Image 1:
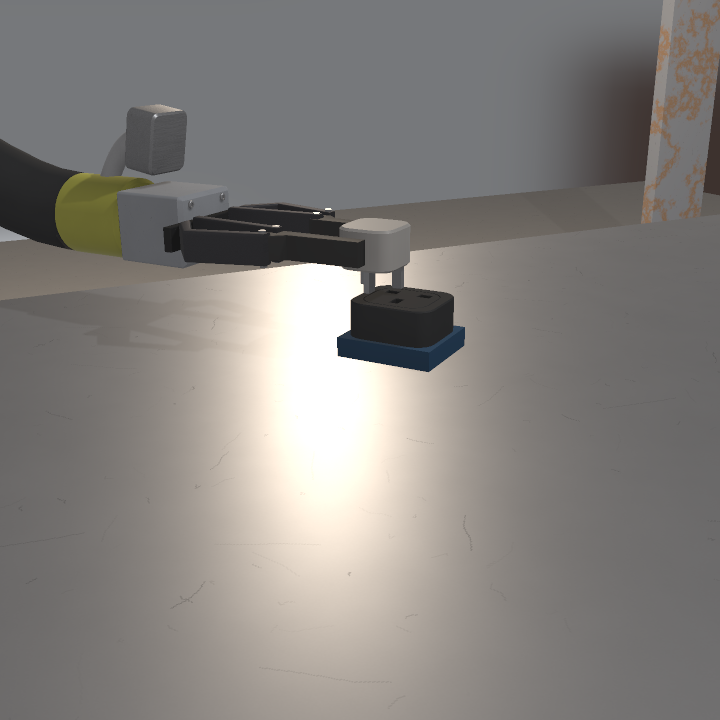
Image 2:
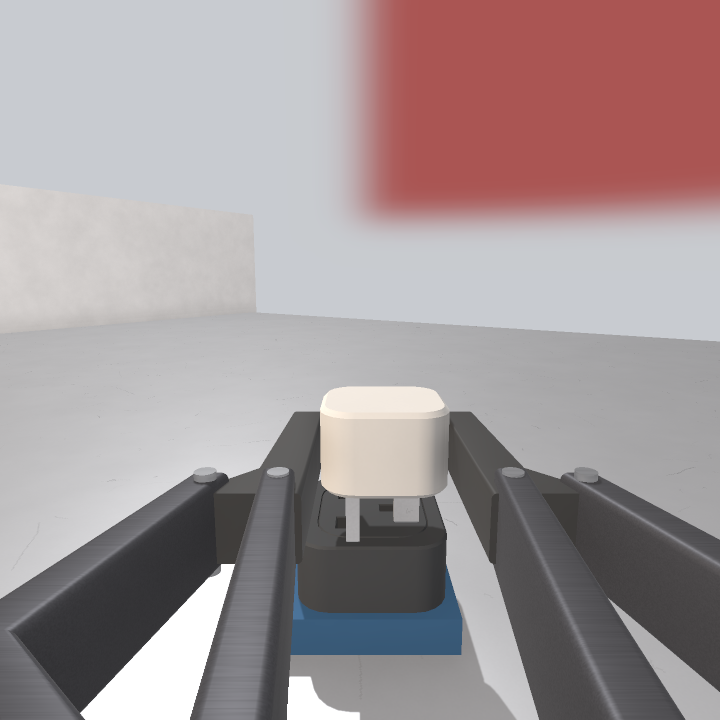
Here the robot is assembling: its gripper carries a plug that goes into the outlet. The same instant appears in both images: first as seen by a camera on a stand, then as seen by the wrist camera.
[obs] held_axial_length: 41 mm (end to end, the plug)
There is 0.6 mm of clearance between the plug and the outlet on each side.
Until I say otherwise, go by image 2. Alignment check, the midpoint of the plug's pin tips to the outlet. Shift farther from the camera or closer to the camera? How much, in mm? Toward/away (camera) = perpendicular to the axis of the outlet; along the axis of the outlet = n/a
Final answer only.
farther, 16.9 mm

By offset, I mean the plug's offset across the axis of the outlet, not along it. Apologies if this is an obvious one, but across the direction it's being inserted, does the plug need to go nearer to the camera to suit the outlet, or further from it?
further
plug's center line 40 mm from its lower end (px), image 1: (375, 225)
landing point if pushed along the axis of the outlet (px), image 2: (382, 531)
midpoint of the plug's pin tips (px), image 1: (374, 289)
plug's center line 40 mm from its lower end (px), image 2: (383, 399)

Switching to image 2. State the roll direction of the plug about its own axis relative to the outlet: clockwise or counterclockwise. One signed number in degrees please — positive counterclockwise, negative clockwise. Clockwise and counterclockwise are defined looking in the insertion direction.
0
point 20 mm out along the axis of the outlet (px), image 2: (372, 454)
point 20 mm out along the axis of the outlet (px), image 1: (402, 265)
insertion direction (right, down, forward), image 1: [0.00, 0.94, 0.33]
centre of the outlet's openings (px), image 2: (372, 507)
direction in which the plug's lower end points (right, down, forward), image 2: [0.00, 0.99, 0.17]

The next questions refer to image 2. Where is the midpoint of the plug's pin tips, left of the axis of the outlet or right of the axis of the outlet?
right
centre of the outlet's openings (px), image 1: (401, 297)

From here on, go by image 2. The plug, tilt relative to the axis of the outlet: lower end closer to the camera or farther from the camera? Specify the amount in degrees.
0 deg
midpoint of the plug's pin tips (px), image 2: (382, 520)
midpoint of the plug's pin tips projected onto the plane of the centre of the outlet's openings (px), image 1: (374, 295)
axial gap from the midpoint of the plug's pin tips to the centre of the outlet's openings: 3.8 mm
